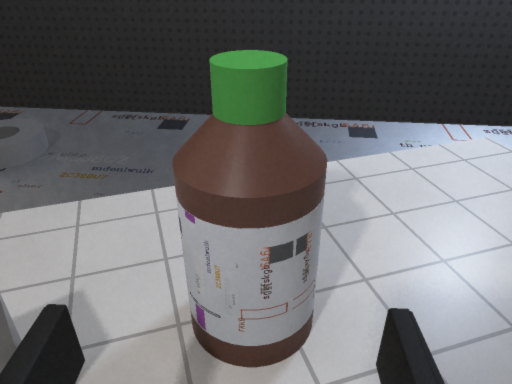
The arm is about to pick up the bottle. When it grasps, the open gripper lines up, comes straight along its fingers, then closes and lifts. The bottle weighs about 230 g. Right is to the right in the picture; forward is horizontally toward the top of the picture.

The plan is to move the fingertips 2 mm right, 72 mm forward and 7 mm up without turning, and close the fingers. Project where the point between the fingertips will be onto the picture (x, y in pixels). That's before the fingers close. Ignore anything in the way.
(240, 184)

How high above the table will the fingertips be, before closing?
81 mm

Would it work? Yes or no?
Yes
